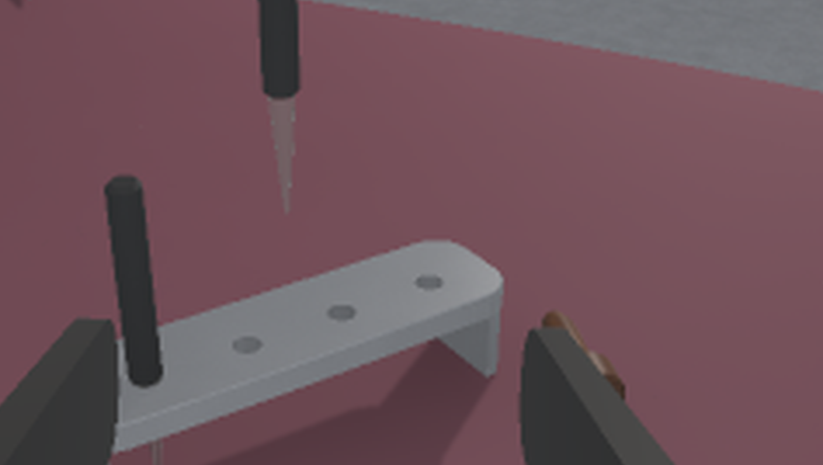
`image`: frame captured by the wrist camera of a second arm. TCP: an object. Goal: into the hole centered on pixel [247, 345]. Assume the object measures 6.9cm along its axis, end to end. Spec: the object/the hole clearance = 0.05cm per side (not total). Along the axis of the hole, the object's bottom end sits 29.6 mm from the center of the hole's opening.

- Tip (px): [286, 211]
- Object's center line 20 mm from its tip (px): [282, 119]
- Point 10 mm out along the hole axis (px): [244, 303]
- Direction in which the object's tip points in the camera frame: [0.01, 0.85, 0.52]
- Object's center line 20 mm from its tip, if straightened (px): [282, 116]
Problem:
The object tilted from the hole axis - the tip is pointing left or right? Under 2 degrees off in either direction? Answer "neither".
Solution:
neither
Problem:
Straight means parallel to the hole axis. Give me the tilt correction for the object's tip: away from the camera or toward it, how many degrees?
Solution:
Toward the camera, 3°
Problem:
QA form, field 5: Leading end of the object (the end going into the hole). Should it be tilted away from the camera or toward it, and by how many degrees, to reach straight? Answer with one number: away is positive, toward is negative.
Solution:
-3°
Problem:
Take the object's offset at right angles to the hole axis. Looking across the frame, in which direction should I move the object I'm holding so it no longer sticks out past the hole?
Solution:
To the left.
